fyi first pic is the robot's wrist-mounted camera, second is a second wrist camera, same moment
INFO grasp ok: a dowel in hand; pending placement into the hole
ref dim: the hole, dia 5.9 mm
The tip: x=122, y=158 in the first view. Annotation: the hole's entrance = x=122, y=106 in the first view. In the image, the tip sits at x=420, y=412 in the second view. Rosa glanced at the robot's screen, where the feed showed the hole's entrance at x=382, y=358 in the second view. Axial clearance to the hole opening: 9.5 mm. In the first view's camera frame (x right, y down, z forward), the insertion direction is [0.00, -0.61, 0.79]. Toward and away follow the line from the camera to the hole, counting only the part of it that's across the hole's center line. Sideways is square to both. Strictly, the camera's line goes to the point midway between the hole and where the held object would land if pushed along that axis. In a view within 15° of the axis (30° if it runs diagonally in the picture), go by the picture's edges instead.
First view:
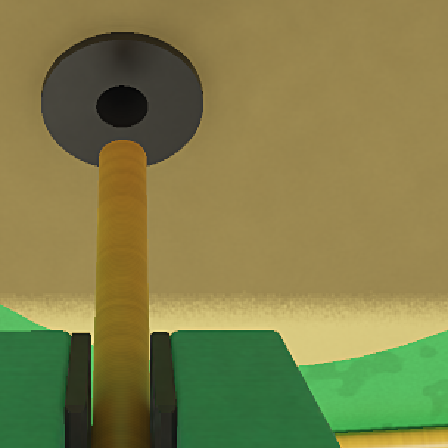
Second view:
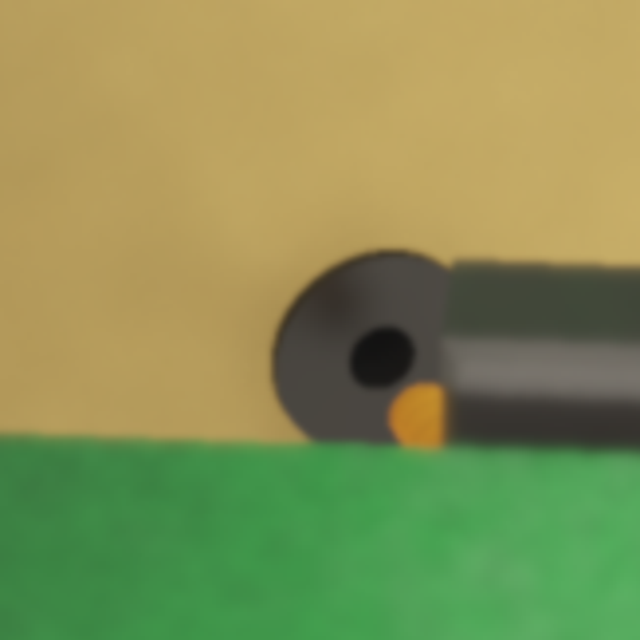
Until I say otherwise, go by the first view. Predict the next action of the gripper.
It's lined up and straight, so guide it straight in.
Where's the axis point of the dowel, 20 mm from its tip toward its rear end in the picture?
x=121, y=292
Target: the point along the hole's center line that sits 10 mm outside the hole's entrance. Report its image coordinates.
x=122, y=163
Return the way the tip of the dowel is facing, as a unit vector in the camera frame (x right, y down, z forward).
[0.00, -0.61, 0.79]
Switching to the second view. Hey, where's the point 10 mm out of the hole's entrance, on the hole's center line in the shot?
x=425, y=415
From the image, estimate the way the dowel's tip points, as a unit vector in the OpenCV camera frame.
[-0.42, -0.51, 0.75]
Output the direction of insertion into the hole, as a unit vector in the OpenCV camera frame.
[-0.42, -0.51, 0.75]
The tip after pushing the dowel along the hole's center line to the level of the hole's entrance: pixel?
x=379, y=358
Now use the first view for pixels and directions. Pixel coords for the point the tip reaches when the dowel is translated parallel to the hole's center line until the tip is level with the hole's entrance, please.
x=122, y=104
